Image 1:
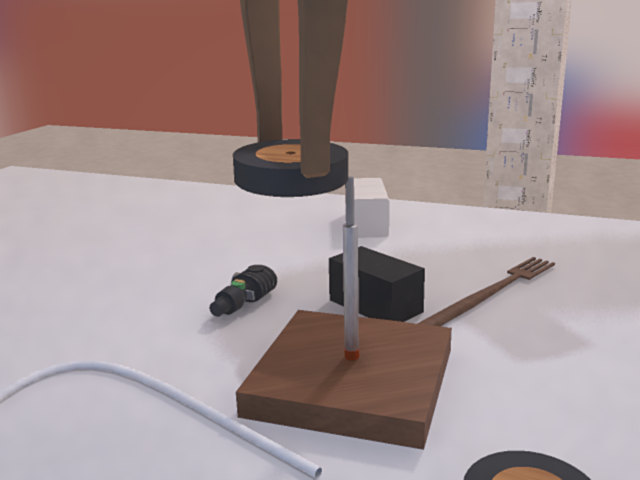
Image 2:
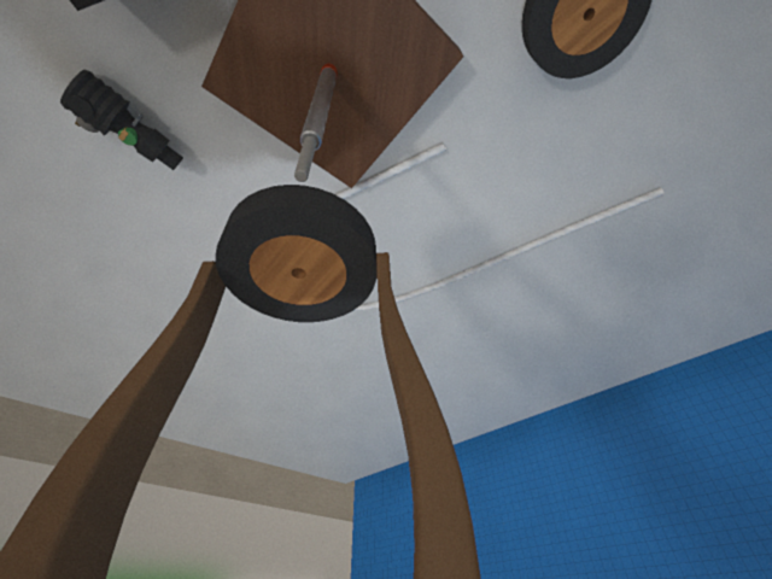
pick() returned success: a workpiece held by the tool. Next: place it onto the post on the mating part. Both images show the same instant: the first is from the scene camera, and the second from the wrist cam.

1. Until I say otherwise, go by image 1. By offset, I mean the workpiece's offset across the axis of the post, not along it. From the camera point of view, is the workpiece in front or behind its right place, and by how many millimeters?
In front, 7.1 mm
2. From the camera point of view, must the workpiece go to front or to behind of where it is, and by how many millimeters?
To behind, 7.1 mm
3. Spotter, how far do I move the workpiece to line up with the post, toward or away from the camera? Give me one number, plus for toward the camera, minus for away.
-7.1 mm
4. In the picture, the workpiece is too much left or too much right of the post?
Too much left
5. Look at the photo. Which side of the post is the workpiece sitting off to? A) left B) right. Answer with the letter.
A
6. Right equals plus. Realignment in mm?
28.5 mm
